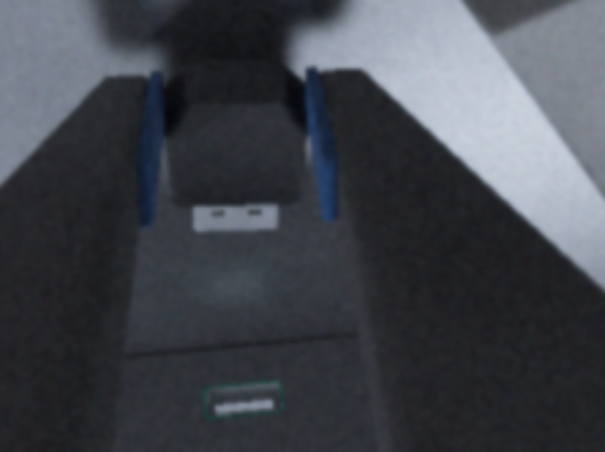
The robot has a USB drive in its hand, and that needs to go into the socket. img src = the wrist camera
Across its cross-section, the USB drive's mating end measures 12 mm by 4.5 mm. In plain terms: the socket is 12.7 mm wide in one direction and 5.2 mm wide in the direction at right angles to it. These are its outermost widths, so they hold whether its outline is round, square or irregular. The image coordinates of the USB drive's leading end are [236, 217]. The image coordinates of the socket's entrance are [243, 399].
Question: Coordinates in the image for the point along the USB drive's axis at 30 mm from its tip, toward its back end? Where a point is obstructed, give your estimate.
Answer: [235, 110]

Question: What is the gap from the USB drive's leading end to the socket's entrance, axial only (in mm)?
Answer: 44 mm

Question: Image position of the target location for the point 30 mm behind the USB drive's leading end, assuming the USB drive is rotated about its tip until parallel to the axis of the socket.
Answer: [226, 85]

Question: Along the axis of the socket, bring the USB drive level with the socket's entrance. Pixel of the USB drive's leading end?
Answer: [246, 361]

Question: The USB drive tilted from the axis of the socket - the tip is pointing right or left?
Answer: left

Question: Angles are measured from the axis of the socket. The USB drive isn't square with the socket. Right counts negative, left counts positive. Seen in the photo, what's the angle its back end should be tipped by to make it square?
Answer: 2°

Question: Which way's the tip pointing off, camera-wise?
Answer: Away from the camera.

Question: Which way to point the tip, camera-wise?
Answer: Toward the camera.

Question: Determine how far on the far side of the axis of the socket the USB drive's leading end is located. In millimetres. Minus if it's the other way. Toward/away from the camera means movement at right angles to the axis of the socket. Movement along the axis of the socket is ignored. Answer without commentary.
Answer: 7

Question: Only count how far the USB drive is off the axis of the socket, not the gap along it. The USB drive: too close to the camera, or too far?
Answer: Too far

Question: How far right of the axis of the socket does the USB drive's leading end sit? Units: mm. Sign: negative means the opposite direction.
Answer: 1

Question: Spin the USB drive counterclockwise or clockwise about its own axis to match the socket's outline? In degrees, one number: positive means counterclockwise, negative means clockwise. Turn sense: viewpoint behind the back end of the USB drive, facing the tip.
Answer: 3
